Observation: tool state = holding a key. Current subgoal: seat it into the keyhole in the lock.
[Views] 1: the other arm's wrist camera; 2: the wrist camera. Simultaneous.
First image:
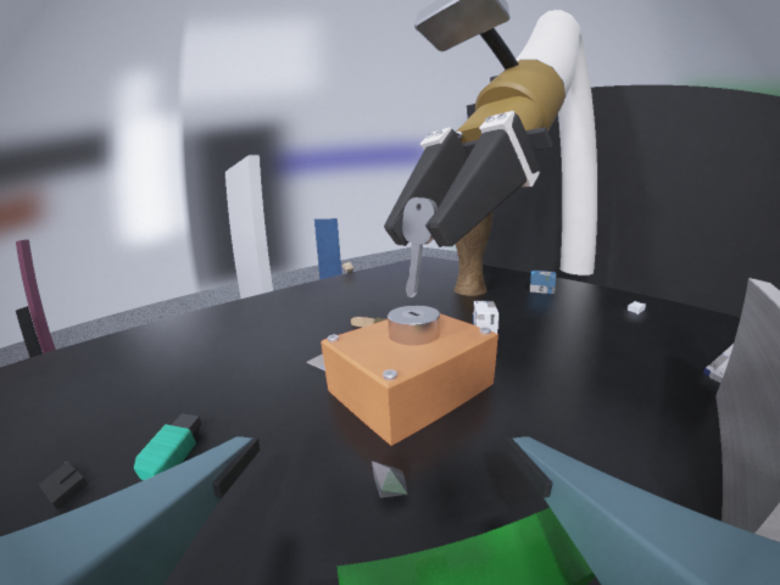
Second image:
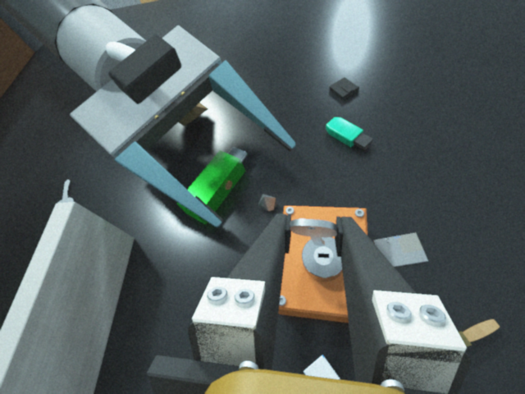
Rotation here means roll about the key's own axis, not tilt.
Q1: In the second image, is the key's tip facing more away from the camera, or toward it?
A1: away
